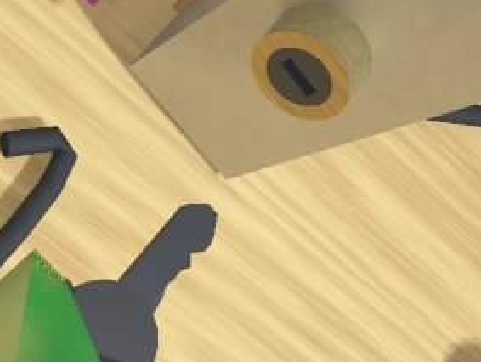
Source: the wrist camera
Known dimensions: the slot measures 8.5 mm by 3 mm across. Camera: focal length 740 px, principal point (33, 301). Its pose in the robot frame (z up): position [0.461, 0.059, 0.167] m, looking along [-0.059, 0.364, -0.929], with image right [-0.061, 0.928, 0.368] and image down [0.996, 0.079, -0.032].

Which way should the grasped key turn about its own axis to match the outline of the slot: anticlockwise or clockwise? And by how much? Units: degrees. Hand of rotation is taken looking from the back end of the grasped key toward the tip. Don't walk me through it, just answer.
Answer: 0 degrees

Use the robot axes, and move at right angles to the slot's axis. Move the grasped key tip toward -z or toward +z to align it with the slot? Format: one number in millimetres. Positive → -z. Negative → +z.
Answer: 7

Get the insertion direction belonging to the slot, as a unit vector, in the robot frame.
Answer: [-0.78, 0.62, 0.00]

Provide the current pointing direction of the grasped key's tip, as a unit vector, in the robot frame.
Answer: [-0.77, 0.63, 0.00]

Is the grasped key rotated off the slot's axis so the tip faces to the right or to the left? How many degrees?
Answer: right, 1 degree

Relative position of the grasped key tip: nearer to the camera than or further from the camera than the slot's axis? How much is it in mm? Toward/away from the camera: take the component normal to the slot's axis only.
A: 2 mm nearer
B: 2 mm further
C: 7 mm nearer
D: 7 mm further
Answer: C

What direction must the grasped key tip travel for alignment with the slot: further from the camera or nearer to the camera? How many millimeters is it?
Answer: further, 7 mm
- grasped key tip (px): (209, 209)
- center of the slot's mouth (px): (298, 77)
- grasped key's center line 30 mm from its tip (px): (100, 340)
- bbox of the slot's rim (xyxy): [279, 58, 317, 96]
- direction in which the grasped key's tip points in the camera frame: [0.63, -0.72, 0.28]
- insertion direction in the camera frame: [0.63, -0.73, 0.27]
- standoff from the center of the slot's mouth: 38 mm
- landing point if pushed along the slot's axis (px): (326, 64)
